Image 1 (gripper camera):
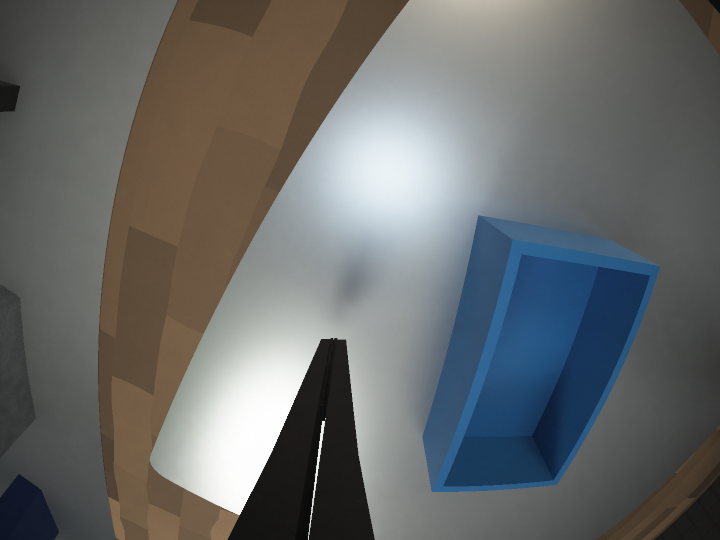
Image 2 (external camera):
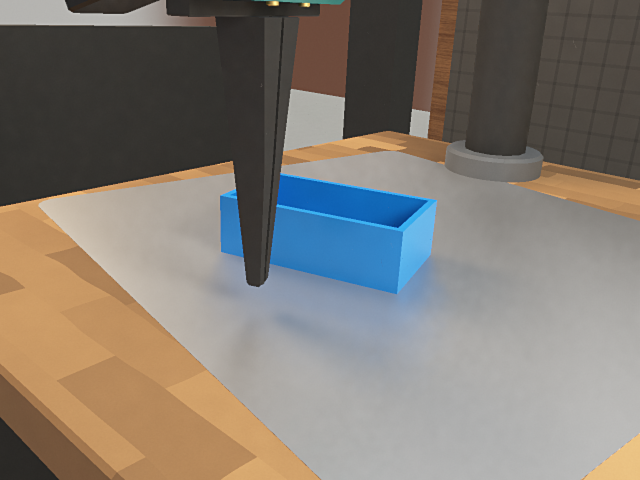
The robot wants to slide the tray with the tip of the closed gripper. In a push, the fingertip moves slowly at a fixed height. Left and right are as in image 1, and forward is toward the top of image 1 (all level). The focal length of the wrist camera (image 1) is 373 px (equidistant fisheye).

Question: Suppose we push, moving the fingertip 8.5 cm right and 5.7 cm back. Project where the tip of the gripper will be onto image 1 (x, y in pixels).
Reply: (514, 439)

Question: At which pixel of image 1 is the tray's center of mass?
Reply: (526, 364)

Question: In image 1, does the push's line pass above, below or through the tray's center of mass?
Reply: Below it

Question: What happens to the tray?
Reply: It slides, and turns counterclockwise by about 40° (seen from above).
